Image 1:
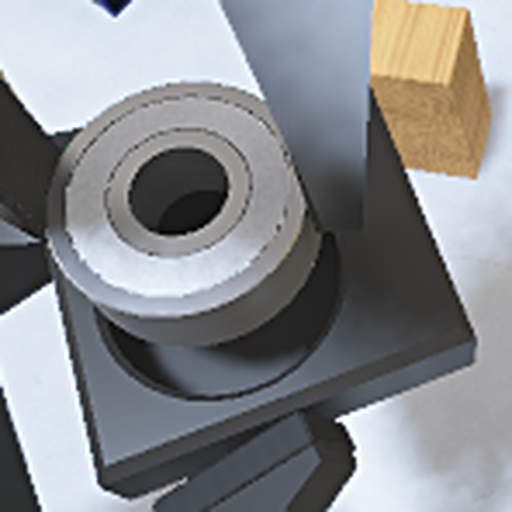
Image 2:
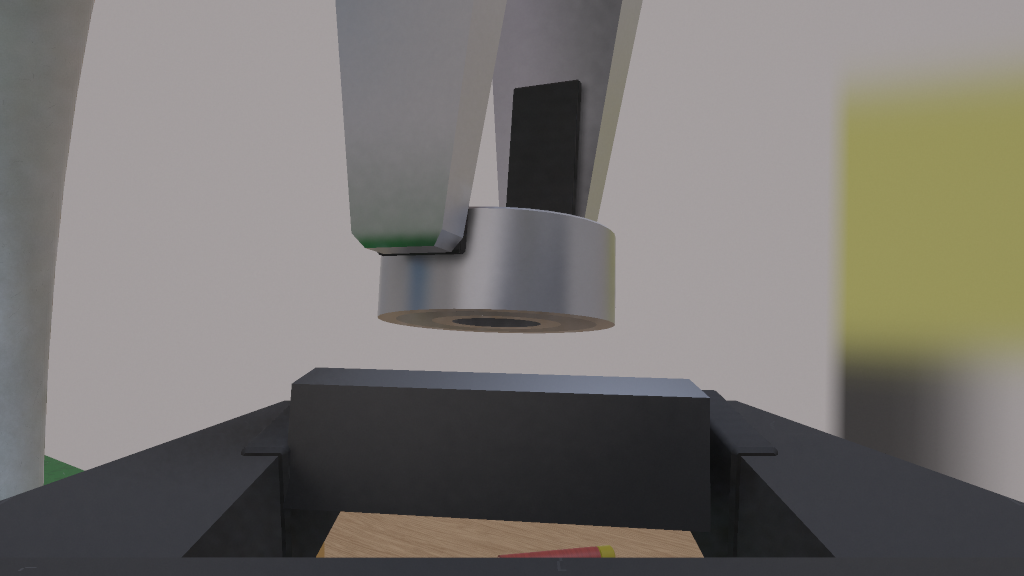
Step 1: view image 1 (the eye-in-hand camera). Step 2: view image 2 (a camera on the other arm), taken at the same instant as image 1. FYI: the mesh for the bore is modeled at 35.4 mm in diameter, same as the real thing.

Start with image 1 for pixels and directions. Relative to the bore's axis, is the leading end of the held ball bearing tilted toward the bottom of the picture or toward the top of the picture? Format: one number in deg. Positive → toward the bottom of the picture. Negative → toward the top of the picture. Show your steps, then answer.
Leading end at [202, 230]
10 mm back along its center line: [184, 200]
If it were straight, that would be at [183, 201]
The difference has a component of 0.7 px toward the top of the picture
At about 6.85 px/mm, that's 0.7 / 6.85 = 0.1 mm
Its rear end leans asin(0.1 / 10) = 1° that way, so its leading end points toward the bottom of the picture
Final answer: 1

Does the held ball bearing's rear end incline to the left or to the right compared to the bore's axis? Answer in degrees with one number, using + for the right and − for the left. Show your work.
Leading end at [202, 230]
10 mm back along its center line: [184, 200]
If it were straight, that would be at [183, 201]
The difference has a component of 1.0 px to the right
At about 7.48 px/mm, that's 1.0 / 7.48 = 0.1 mm
Its rear end leans asin(0.1 / 10) = 1° that way, so its leading end points to the left
Final answer: 1

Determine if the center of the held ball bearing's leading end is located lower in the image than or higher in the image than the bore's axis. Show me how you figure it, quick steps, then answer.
Leading end at [202, 230], bore at [221, 275]
Gap along the axis ≈ 7.5 mm
Pushed straight in, it lands at [214, 250]
Its miss has a component of 25.3 px toward the top of the picture
Scale that way ≈ 6.3 px/mm
Offset = 25.3 / 6.3 = 4.0 mm
Final answer: Higher

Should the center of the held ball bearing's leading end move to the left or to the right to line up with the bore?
Right
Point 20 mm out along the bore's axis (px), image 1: [185, 221]
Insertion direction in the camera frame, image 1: [-0.01, 0.44, 0.90]
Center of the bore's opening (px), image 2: [523, 375]
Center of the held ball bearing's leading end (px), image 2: [496, 322]
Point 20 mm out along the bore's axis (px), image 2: [527, 239]
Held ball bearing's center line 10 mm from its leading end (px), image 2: [498, 255]
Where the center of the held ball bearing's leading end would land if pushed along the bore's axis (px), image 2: [494, 374]
